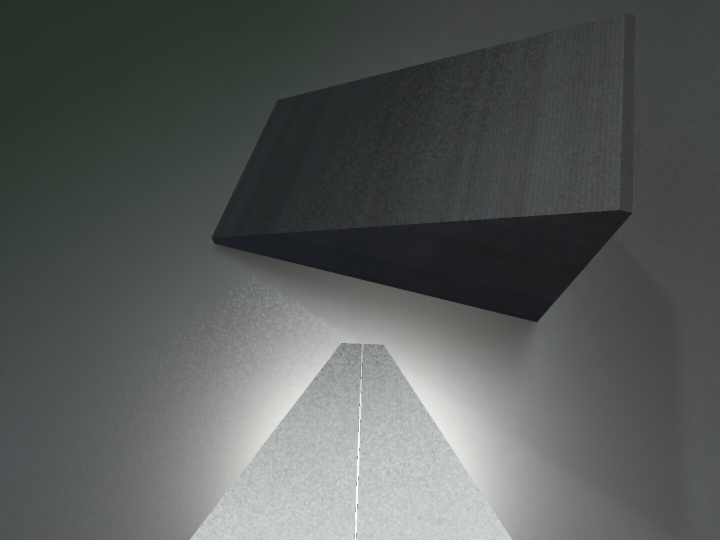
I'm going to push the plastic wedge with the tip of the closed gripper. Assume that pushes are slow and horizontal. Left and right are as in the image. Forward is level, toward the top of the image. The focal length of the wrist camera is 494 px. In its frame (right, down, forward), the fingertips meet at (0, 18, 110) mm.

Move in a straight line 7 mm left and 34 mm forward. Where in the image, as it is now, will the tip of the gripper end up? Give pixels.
(335, 221)

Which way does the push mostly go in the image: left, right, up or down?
up

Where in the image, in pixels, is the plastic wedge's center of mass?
(446, 174)

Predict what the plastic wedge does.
It slides, and turns clockwise by about 15° (seen from above).

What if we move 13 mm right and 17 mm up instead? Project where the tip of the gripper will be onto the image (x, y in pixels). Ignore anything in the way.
(428, 323)
